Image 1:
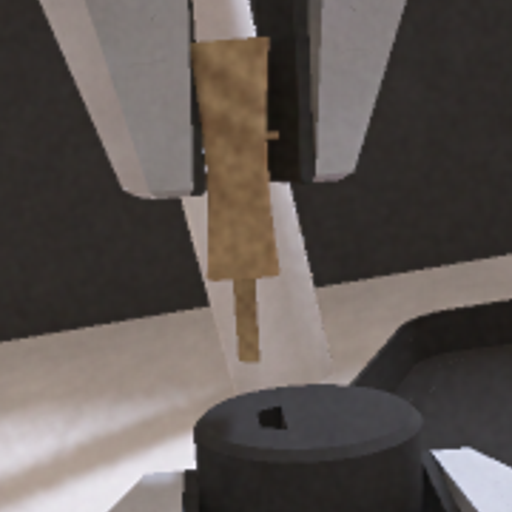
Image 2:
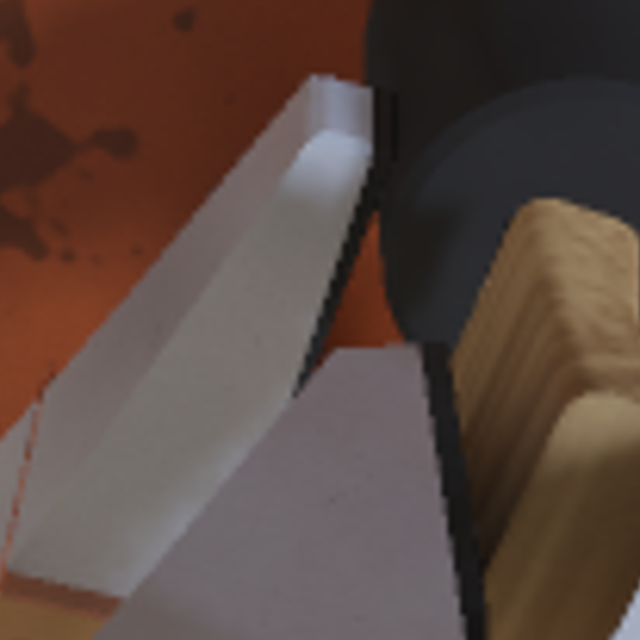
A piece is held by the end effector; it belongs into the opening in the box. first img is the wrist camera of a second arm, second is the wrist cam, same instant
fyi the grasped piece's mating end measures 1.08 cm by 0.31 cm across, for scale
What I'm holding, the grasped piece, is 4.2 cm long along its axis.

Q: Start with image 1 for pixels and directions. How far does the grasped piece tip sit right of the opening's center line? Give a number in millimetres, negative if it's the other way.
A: -2.7
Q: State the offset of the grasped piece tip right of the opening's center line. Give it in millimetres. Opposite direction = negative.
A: -2.7
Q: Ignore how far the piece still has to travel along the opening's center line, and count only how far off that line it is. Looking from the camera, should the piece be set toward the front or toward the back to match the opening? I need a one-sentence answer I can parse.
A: It should be set toward the front.
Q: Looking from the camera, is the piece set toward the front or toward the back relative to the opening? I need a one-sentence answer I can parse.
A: It is set toward the back.
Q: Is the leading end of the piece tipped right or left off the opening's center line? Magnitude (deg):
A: 0 degrees
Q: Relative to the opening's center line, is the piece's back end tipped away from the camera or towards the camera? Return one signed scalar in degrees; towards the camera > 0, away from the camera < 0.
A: 0
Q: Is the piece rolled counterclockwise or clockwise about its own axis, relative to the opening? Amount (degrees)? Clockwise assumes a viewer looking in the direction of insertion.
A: 3 degrees clockwise
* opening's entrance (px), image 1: (271, 418)
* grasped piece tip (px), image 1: (249, 355)
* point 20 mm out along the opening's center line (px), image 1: (263, 282)
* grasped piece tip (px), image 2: (512, 263)
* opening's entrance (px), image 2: (515, 261)
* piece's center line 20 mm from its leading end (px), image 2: (539, 383)
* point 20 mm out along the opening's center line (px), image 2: (541, 373)
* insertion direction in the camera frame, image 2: [-0.02, -0.47, 0.88]
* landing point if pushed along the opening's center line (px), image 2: (502, 217)
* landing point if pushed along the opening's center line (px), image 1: (252, 412)
